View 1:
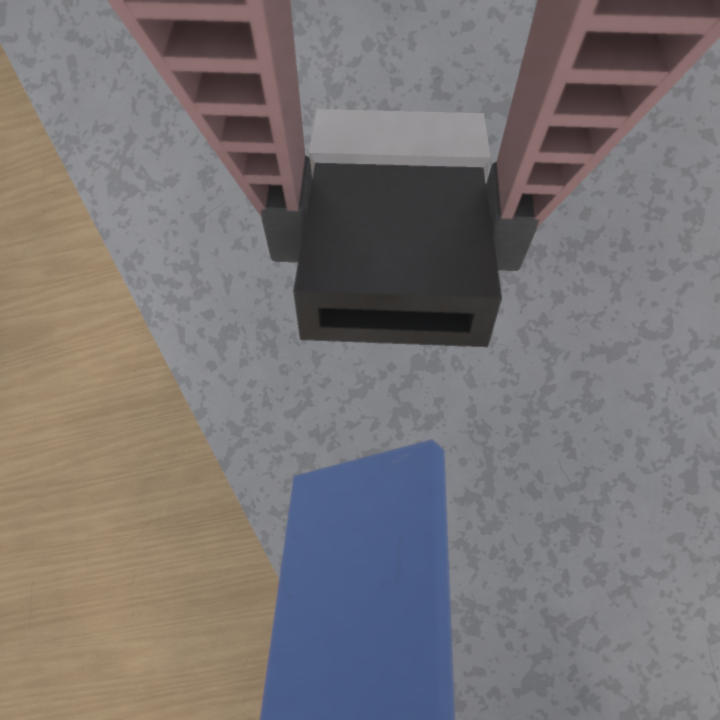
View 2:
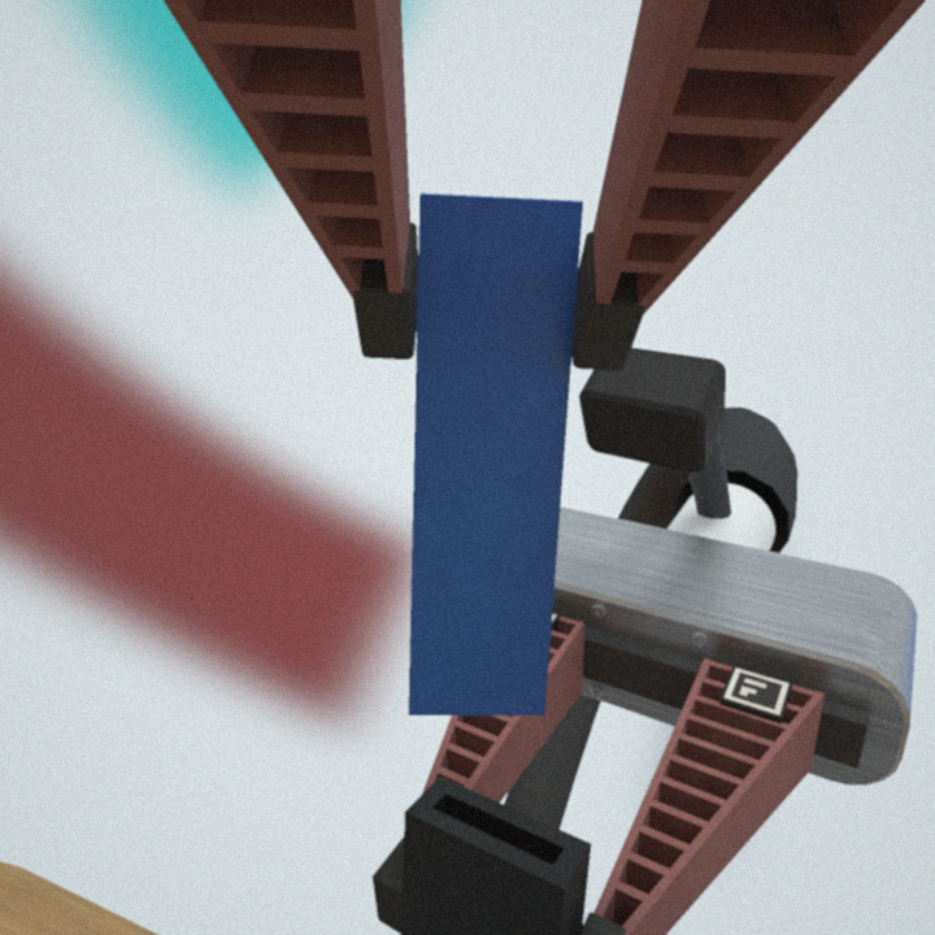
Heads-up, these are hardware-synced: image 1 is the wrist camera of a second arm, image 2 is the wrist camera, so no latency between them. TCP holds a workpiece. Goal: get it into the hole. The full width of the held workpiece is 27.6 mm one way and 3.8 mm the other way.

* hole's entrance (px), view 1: (395, 320)
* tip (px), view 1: (364, 462)
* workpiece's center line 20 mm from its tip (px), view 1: (357, 588)
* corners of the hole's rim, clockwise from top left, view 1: (317, 307), (474, 313), (469, 332), (319, 327)
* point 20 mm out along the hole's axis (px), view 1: (393, 408)
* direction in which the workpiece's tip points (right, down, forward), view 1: [0.06, -0.80, 0.60]
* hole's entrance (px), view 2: (496, 827)
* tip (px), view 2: (476, 710)
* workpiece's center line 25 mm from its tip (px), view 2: (481, 597)
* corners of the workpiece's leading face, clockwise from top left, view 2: (408, 705), (541, 705), (544, 716), (408, 716)
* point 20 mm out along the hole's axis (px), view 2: (501, 746)
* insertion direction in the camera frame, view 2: [-0.05, 0.97, 0.25]
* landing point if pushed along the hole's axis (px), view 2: (469, 828)
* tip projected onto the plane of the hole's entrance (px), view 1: (371, 331)

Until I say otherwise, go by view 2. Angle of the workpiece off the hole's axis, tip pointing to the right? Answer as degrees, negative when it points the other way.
0

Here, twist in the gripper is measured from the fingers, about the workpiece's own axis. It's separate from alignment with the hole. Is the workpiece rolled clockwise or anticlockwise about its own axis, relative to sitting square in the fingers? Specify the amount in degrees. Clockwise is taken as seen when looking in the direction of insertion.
4° anticlockwise

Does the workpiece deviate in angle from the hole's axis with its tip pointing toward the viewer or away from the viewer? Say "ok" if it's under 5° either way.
ok

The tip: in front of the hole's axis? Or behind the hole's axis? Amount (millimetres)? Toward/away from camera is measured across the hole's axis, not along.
1.1 mm in front

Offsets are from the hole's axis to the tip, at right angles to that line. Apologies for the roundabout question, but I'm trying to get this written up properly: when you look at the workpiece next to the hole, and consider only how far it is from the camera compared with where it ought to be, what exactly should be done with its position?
Move it farther from the camera

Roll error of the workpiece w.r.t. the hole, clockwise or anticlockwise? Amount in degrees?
34° anticlockwise
